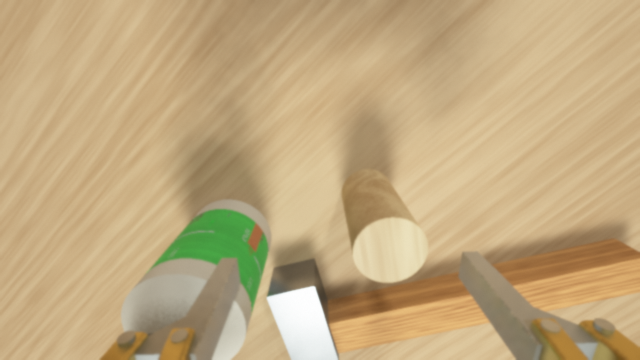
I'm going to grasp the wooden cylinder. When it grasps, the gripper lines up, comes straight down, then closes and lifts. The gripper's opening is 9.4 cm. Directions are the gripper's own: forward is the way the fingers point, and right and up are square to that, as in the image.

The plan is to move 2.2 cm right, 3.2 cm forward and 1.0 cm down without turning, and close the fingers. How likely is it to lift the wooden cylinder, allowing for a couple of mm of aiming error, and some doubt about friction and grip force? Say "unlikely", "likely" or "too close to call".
too close to call
